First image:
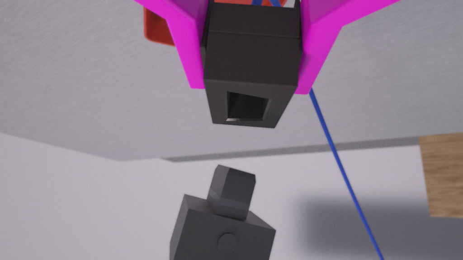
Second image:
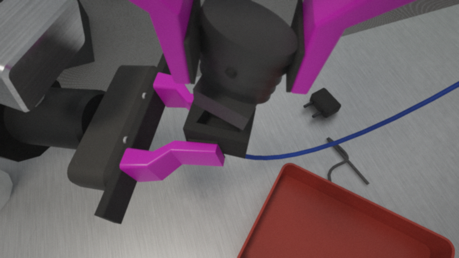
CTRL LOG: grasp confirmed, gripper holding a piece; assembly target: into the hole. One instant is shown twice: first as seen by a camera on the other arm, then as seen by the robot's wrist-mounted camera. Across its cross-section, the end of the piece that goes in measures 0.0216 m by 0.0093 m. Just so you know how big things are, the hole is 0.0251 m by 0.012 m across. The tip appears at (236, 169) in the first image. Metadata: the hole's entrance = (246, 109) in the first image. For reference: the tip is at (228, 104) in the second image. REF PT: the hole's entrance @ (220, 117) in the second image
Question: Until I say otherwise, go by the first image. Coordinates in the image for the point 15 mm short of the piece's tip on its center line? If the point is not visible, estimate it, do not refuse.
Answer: (222, 216)
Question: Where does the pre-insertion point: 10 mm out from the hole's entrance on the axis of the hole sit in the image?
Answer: (244, 140)
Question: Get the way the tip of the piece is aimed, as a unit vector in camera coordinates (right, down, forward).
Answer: [0.27, -0.95, 0.13]
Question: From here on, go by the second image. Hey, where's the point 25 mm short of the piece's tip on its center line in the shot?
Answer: (233, 84)
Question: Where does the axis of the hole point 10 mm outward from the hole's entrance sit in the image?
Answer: (220, 108)
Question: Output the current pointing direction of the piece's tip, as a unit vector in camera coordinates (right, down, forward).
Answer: [-0.10, 0.26, 0.96]
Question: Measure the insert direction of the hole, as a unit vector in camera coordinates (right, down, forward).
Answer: [-0.02, 0.46, 0.89]
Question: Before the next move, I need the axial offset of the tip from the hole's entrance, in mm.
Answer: 18.1 mm
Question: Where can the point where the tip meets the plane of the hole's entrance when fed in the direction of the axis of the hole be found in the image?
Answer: (227, 121)
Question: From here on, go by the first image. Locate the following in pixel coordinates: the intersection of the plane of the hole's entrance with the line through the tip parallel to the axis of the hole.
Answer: (240, 114)
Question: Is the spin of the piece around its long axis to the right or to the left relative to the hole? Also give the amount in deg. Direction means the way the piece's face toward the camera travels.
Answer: Right, 13.7 degrees
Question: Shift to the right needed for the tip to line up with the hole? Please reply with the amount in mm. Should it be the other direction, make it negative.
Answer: 1.8
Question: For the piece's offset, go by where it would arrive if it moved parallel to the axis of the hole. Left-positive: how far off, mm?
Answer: 1.8 mm
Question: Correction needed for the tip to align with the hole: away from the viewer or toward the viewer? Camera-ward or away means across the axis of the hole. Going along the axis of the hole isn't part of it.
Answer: Toward
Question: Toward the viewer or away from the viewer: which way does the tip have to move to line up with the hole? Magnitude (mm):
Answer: Toward, 4.8 mm
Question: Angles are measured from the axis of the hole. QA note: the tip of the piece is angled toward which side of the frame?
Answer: Right
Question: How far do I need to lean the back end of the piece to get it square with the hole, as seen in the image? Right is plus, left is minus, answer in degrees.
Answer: 11.2°
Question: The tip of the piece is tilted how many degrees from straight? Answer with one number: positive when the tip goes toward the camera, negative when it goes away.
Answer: +7.4°
